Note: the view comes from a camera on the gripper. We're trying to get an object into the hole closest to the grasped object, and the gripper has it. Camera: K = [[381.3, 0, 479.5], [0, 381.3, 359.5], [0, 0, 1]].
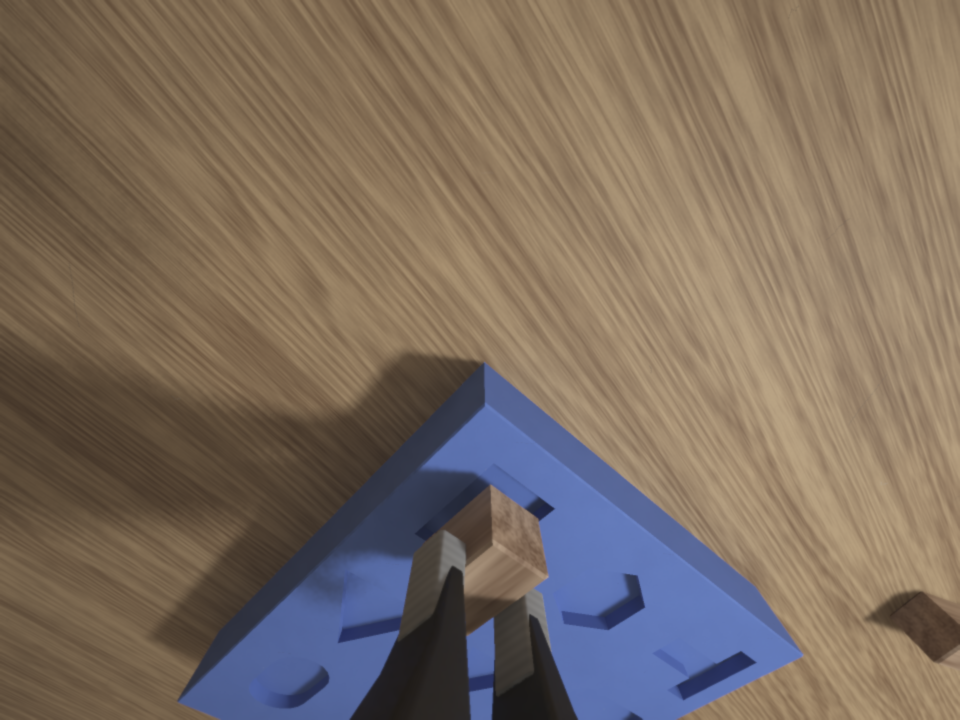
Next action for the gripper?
It's lined up and straight, so push it straight in.
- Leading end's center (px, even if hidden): (479, 529)
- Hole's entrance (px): (483, 521)
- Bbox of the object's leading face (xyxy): [426, 485, 533, 568]
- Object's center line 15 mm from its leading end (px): (479, 567)
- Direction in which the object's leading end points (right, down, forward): [0.00, -0.38, 0.92]
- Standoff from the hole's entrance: 4.5 mm
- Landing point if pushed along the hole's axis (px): (479, 519)
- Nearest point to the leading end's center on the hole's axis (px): (483, 531)
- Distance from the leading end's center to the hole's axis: 1.9 mm
